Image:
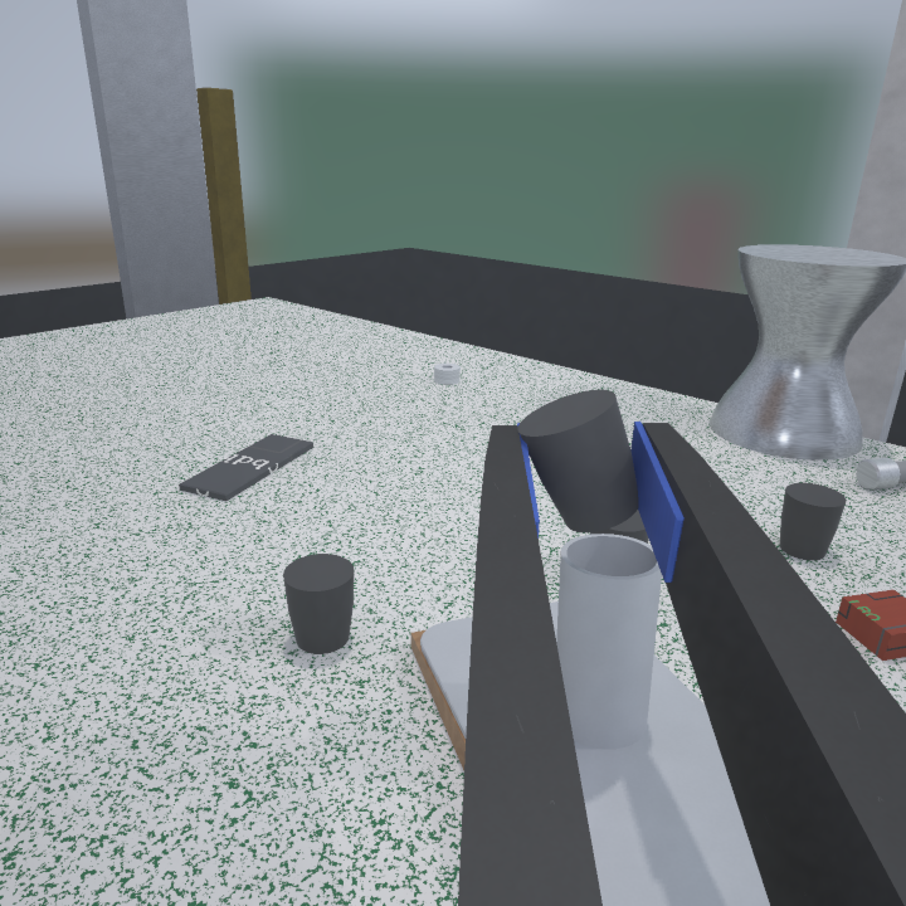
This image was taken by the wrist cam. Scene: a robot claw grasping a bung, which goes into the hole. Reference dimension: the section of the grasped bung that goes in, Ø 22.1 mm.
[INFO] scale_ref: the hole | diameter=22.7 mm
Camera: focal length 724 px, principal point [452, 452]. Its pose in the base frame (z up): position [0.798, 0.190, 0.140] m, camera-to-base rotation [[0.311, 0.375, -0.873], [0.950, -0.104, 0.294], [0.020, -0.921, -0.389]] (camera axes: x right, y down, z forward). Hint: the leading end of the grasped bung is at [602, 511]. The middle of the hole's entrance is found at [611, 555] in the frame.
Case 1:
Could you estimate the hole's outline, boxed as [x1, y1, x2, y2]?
[566, 536, 656, 576]

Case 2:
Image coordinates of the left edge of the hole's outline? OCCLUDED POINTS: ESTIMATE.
[566, 550]

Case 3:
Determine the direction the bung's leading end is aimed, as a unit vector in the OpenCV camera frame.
[0.37, 0.87, 0.31]

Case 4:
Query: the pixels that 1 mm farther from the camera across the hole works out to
1.7

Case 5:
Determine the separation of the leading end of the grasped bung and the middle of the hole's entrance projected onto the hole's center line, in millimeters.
15.5 mm

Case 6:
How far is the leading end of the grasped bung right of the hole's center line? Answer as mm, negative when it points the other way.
-3.0

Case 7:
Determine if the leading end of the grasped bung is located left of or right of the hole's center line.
Left

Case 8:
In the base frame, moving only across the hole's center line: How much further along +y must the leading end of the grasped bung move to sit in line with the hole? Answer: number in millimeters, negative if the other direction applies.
+7.1

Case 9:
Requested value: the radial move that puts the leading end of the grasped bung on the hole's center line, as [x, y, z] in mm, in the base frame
[-6.0, 7.1, -0.5]

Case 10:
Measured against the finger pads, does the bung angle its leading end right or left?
Right

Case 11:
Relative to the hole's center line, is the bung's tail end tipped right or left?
Left

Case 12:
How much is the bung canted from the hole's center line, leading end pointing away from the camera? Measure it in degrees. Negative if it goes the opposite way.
+6

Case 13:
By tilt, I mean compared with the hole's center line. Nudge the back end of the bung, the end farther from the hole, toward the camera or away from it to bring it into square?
Away from it

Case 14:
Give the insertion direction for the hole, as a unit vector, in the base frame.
[0.08, 0.00, -1.00]

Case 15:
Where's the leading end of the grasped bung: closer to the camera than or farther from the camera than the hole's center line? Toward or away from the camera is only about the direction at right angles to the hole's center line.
Closer

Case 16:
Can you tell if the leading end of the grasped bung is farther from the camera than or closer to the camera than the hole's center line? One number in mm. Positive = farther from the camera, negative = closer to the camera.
-8.8
